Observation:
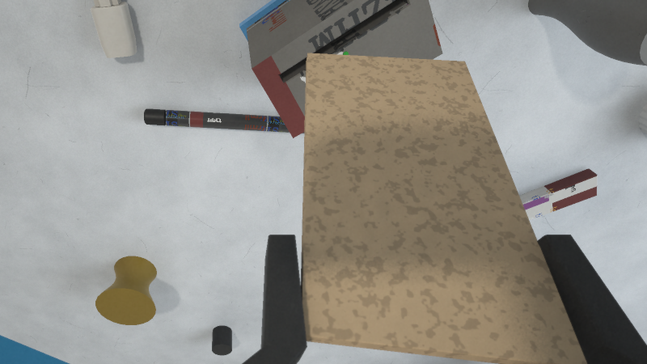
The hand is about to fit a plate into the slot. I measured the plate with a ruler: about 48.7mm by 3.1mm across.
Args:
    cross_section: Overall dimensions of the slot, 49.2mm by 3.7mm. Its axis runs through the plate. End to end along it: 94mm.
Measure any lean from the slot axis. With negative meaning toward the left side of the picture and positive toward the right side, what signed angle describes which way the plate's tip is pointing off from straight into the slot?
+7°
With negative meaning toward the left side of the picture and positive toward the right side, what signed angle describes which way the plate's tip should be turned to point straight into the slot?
-7°
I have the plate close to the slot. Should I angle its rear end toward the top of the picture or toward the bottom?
Top
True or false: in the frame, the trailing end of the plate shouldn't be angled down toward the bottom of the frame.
True
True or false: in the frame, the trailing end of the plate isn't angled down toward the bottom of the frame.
False
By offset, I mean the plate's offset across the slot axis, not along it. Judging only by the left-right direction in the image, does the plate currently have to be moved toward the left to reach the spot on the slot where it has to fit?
Yes
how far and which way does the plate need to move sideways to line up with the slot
8.6 mm left
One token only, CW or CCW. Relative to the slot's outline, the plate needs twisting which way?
CCW
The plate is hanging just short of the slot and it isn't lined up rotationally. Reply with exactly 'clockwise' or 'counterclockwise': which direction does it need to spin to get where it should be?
counterclockwise
